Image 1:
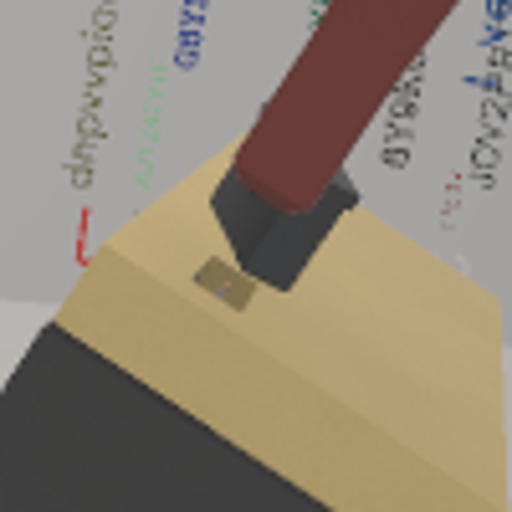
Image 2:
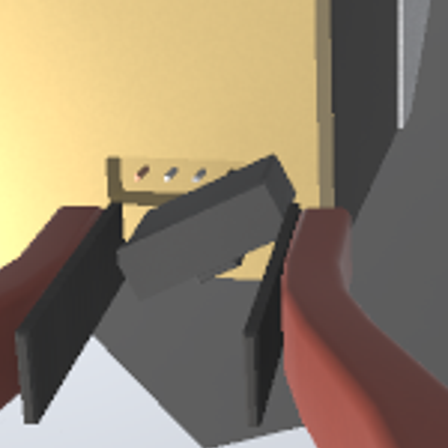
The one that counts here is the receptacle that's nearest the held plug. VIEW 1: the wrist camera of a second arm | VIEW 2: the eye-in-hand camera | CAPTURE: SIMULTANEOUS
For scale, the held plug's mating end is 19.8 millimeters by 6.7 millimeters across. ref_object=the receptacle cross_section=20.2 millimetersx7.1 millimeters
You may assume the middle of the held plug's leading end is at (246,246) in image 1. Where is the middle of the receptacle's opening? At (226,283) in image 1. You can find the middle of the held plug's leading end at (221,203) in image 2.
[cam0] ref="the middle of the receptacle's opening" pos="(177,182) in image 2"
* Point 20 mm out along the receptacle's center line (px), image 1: (316,147)
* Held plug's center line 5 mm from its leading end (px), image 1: (269,212)
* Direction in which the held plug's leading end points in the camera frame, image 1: [-0.52, 0.80, 0.30]
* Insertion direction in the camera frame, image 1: [-0.54, 0.81, 0.22]
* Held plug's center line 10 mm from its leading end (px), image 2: (207,230)
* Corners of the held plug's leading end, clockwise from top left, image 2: (144,211), (275,151), (298,195), (168,253)
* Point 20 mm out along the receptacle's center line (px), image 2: (131,234)
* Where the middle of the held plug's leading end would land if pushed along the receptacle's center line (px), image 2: (233,187)
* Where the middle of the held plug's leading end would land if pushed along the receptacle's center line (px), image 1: (216,292)

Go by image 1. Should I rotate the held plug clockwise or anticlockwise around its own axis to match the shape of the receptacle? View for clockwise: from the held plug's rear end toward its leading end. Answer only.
Clockwise

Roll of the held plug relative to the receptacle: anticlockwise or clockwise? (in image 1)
Anticlockwise

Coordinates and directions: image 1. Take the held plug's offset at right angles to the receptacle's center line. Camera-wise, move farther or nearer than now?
Farther

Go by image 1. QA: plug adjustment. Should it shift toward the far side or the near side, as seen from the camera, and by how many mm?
Far side, 7.9 mm

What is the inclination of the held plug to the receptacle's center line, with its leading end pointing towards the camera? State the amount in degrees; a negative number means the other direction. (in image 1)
-5

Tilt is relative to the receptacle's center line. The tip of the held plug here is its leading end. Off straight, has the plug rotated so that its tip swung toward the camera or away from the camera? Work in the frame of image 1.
Away from the camera

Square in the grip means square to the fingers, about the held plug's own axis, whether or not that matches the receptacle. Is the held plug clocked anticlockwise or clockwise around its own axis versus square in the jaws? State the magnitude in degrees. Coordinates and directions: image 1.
Anticlockwise, 26°

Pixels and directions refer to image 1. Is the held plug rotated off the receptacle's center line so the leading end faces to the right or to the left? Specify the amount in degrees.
0°
